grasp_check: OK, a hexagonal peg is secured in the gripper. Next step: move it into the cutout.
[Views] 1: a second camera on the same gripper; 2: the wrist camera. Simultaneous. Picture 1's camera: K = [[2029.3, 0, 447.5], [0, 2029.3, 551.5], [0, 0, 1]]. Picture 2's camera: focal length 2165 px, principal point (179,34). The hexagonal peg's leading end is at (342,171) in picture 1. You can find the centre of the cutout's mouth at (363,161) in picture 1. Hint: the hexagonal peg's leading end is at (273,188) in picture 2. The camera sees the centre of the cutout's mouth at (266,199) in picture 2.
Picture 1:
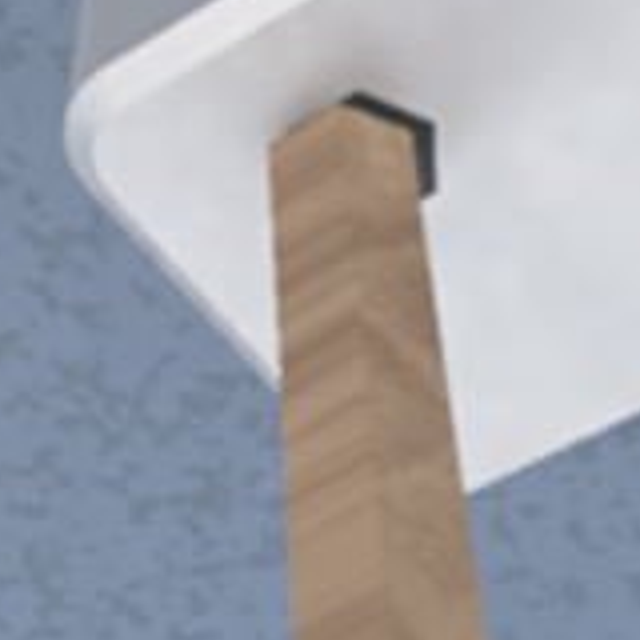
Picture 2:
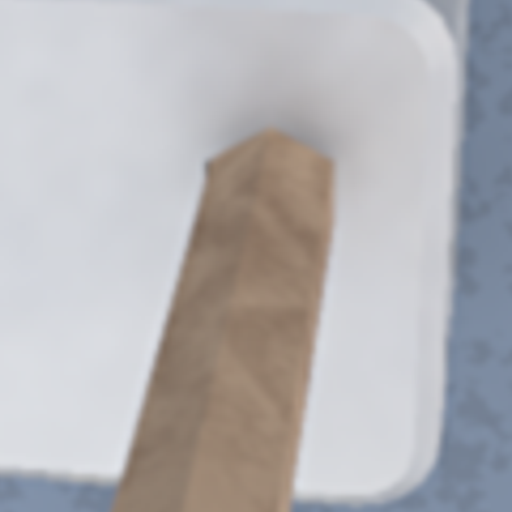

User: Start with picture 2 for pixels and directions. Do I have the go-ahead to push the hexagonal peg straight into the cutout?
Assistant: Not yet. Tilt the hexagonal peg's tail end 2° left and 3° towards the camera, pivoting on its tip. Move the hexagonal peg 1 mm away from the camera. Then push it straight in.
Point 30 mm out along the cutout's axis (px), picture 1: (375,492)
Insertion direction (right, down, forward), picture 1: [-0.05, -0.72, 0.69]
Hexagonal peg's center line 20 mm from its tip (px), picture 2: (243,326)
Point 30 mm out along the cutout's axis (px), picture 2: (207,392)
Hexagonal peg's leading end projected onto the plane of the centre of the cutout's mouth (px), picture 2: (274,184)
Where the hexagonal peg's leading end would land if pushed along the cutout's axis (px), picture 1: (342,164)
